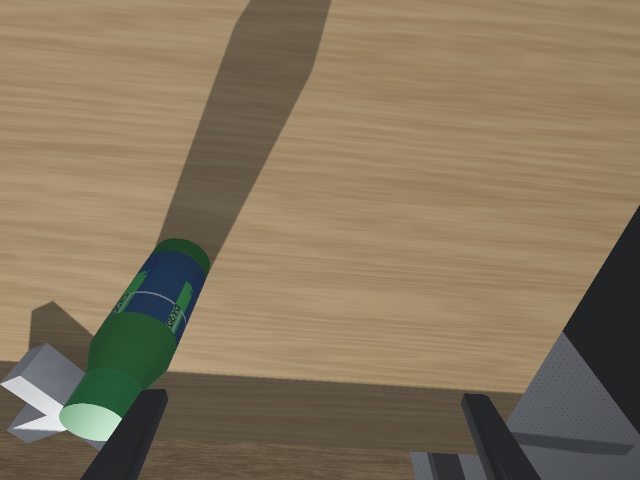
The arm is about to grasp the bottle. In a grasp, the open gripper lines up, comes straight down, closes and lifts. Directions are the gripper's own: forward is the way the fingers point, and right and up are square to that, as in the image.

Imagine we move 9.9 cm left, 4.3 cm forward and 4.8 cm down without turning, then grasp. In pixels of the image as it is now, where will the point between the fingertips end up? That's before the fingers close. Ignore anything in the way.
[116, 377]

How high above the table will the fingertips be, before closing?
9.5 cm

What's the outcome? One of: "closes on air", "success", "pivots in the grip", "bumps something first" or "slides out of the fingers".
success

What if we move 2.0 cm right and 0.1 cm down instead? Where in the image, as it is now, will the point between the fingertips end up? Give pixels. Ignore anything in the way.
[375, 396]

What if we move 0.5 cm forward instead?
[315, 382]

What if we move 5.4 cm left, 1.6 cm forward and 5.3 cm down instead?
[192, 436]

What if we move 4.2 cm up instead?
[316, 299]
